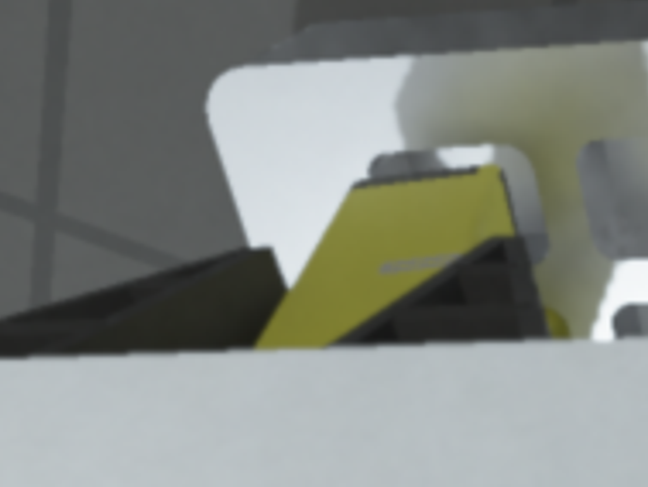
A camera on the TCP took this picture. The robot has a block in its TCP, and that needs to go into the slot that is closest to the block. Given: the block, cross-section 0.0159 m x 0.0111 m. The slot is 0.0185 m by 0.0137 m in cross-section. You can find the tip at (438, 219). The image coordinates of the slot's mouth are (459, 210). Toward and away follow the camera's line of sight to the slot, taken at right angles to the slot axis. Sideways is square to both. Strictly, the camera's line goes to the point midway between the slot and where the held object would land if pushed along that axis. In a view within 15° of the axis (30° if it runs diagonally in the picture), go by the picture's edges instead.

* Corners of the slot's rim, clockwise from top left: (360, 153), (527, 143), (554, 265), (394, 272)
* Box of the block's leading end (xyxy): [355, 166, 518, 271]
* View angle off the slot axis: 31°
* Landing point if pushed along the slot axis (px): (457, 201)
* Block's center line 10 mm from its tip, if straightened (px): (400, 256)
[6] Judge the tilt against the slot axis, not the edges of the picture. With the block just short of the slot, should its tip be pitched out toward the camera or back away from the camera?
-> Out toward the camera
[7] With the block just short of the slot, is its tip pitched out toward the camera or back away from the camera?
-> Back away from the camera
